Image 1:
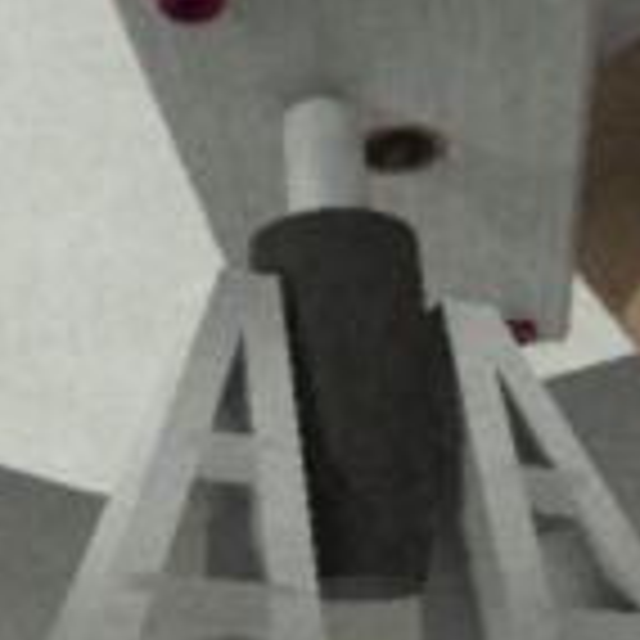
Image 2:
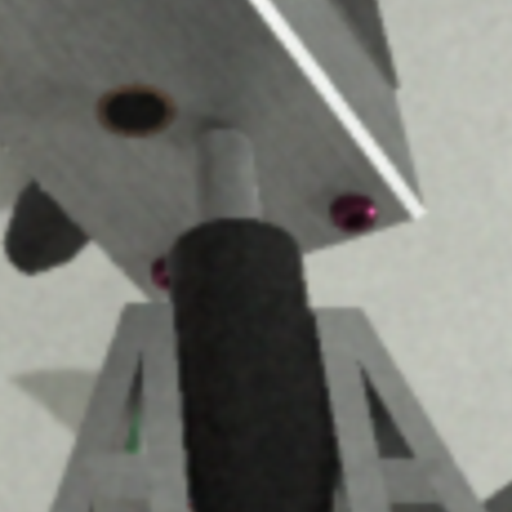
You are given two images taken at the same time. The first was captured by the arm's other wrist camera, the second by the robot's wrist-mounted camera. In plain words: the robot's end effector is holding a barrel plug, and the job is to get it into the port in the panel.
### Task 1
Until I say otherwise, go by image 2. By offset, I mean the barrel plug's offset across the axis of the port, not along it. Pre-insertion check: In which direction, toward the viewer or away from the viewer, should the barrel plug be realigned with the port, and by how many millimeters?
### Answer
Toward the viewer, 4.5 mm
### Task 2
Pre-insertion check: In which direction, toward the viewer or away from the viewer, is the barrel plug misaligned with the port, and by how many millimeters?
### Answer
Away from the viewer, 4.5 mm
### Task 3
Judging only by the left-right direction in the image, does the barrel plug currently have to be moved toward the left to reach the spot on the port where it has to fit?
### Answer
Yes
